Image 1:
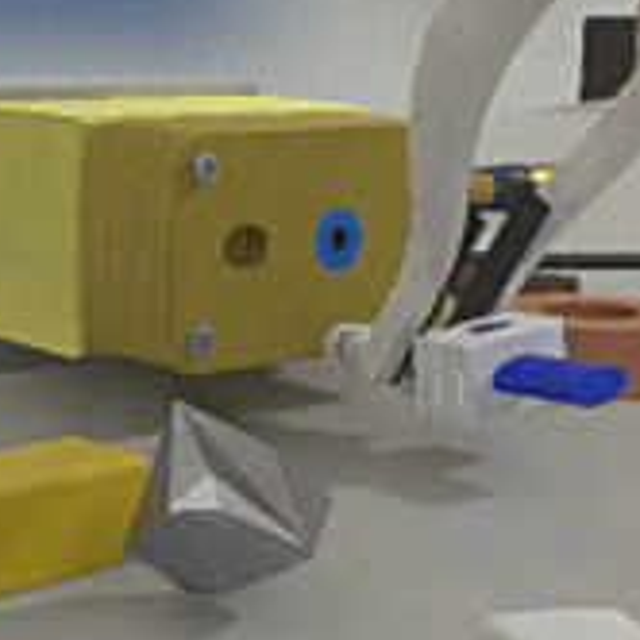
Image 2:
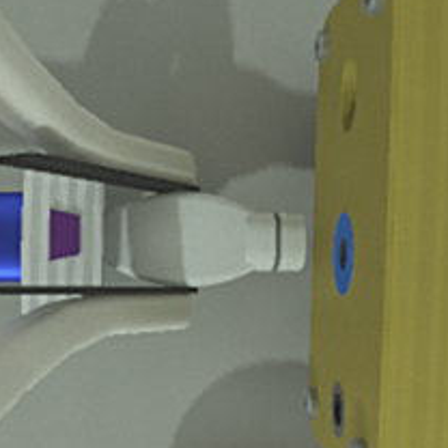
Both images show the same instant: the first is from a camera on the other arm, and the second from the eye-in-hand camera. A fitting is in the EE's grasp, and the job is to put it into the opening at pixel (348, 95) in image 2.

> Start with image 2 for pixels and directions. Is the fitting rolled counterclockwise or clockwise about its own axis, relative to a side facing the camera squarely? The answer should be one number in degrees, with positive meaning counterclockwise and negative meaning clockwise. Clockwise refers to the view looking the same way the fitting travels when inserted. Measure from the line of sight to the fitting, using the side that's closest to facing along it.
3
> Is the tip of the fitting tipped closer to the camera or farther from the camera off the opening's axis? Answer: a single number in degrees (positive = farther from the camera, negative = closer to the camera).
3
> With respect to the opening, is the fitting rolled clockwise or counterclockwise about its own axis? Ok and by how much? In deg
Counterclockwise, 5°
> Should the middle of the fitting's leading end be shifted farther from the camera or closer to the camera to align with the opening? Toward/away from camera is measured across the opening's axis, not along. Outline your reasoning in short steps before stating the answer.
Image 2: tip at (300, 242), opening at (348, 95)
Image 1: tip at (341, 342), opening at (246, 248)
Let g be the gap along the axis, d the offset away from image 2's camera, and s the offset downward in image 2
s ≈ 19.4 mm
In image 2 it looks 5.1 mm out along the axis: 0.97 g + 0.24 d - 0.03 s = 5.1
In image 1 it looks 11.9 mm across the axis (down is positive): 0.99 d - 0.16 s = 11.9
Solving: g = 2.1 mm, d = 15.2 mm
Final answer: Closer
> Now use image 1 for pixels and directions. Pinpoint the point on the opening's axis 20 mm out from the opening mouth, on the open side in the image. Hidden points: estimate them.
(336, 265)
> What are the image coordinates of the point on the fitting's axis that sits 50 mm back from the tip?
(584, 384)
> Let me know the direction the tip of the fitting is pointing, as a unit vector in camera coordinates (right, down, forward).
[-0.67, -0.14, 0.73]
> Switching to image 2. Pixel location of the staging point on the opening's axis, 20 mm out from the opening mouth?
(181, 86)
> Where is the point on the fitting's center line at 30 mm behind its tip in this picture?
(84, 238)
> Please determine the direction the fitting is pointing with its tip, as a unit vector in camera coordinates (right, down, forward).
[0.96, 0.01, 0.28]
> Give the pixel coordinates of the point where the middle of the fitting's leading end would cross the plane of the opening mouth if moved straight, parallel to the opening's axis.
(315, 242)
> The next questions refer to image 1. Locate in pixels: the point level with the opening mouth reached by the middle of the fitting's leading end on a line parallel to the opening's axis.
(332, 340)
